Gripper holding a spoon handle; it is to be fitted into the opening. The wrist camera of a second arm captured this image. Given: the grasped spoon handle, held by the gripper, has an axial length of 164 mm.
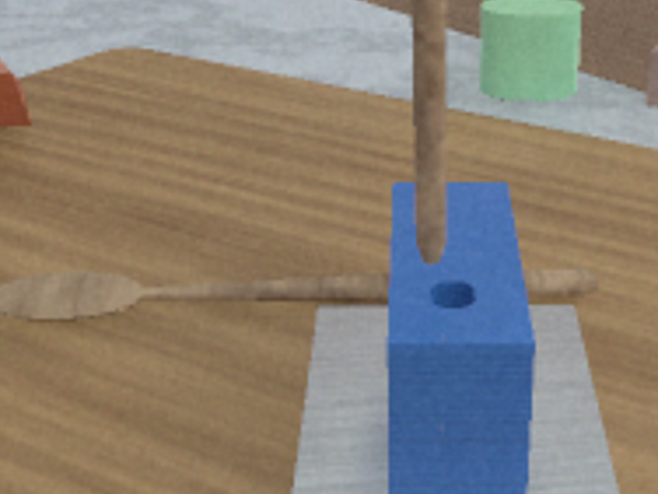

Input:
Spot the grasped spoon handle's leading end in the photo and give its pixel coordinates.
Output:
(431, 256)
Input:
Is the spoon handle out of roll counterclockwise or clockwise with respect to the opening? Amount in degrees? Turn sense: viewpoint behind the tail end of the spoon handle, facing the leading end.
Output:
Can't tell exactly from this view: probably between 21° clockwise and 12° counterclockwise. I'd look again from closer, or from another side.
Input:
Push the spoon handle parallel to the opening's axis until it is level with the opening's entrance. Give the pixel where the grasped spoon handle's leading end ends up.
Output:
(431, 294)
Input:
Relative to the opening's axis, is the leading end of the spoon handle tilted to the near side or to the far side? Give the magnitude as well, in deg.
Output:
Far side, 5°
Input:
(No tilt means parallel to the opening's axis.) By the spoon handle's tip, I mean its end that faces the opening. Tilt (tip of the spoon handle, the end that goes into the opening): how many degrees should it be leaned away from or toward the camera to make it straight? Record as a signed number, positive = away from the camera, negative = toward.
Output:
-5°
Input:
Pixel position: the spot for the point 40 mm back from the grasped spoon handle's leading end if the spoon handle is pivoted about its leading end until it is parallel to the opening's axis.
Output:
(433, 39)
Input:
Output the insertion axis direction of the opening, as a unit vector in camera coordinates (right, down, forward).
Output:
[0.01, 0.86, 0.52]
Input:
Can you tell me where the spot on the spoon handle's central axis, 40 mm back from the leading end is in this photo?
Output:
(429, 45)
